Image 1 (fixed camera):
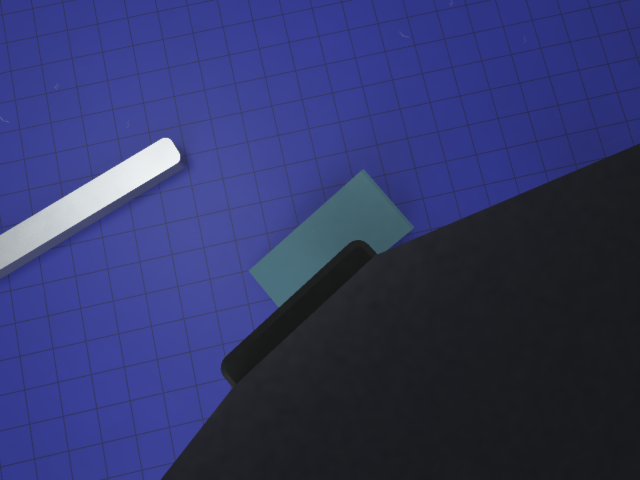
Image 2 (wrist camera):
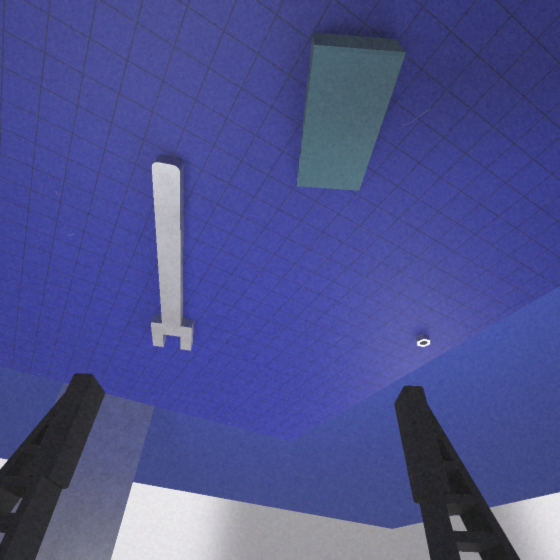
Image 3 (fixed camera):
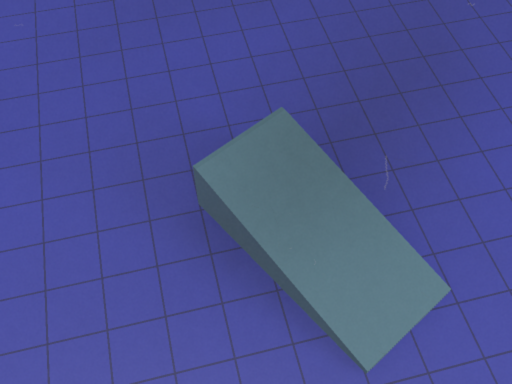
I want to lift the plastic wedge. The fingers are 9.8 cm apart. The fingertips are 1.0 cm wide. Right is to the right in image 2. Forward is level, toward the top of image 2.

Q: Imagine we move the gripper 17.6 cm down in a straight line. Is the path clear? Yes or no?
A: No
